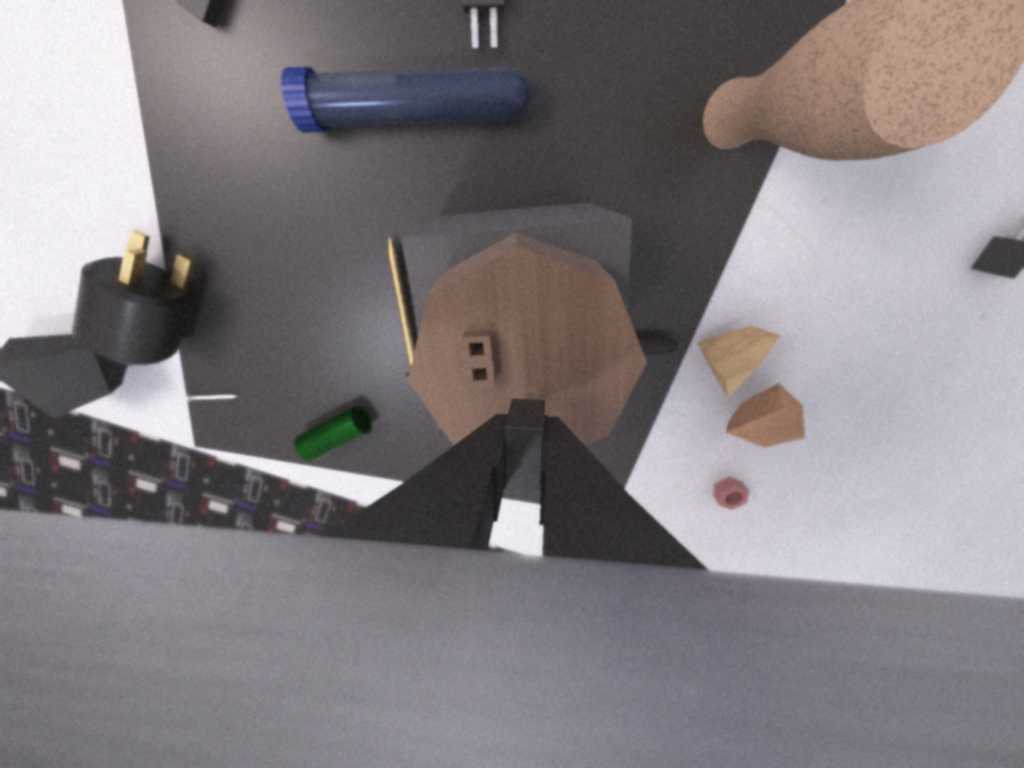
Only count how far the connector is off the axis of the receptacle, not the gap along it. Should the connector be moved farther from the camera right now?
No

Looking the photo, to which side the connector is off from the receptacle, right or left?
Right

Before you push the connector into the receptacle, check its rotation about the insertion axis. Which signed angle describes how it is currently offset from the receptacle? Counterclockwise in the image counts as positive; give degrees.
-4.7°

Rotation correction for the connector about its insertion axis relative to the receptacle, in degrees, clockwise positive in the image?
-4.7

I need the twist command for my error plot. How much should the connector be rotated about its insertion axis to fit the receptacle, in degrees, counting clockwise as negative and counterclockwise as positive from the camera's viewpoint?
4.7°

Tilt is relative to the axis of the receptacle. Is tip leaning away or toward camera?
away

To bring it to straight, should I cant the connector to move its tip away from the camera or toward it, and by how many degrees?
Tip toward the camera, 6.4°

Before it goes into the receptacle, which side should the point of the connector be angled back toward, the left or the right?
It should be angled back toward the left.
